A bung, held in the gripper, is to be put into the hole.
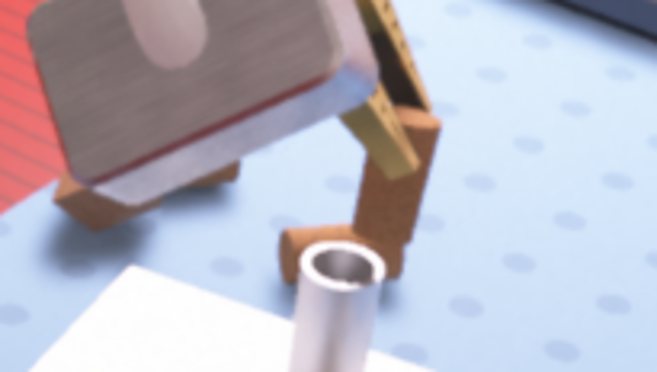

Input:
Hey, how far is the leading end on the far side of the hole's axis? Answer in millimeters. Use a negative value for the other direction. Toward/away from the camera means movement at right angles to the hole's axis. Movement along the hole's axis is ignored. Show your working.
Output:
Leading end at x=381, y=235, hole at x=342, y=265
Gap along the axis ≈ 9.3 mm
Pushed straight in, it lands at x=376, y=266
Its miss has a component of 4.3 px farther from the camera
Scale that way ≈ 2.22 px/mm
Offset = 4.3 / 2.22 = 1.9 mm
Answer: 1.9
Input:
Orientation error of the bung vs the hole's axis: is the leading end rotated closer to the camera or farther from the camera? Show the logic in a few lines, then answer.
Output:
If it were straight, the bung would be seen about 57° from end-on
It's seen about 74° from end-on
Its top leans 74 - 57 = 17° farther from the camera, so its leading end points closer to the camera
Answer: closer
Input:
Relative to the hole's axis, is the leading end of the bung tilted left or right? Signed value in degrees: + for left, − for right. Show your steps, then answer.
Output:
Leading end at x=381, y=235
30 mm back along its center line: x=407, y=119
If it were straight, that would be at x=398, y=131
The difference has a component of 7.4 px right
At about 4.21 px/mm, that's 7.4 / 4.21 = 1.8 mm
Its top leans asin(1.8 / 30) = 3° that way, so its leading end points left
Answer: 3
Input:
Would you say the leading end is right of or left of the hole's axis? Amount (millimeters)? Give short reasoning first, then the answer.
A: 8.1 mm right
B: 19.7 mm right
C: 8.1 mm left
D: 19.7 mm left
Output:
Leading end at x=381, y=235, hole at x=342, y=265
Gap along the axis ≈ 9.3 mm
Pushed straight in, it lands at x=376, y=266
Its miss has a component of 33.0 px right
Scale that way ≈ 4.09 px/mm
Offset = 33.0 / 4.09 = 8.1 mm
Answer: A
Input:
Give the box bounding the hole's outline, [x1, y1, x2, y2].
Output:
[309, 247, 376, 284]
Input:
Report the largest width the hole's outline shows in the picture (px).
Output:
67
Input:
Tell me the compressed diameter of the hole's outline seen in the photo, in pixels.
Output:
36
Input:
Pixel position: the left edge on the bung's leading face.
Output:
x=350, y=228
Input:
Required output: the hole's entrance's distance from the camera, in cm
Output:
65.3 cm
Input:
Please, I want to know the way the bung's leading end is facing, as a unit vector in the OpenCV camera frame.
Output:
[-0.16, 0.94, 0.30]
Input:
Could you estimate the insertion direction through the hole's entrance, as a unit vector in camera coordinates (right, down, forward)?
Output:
[-0.05, 0.84, 0.55]
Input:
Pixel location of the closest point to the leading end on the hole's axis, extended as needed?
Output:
x=347, y=234
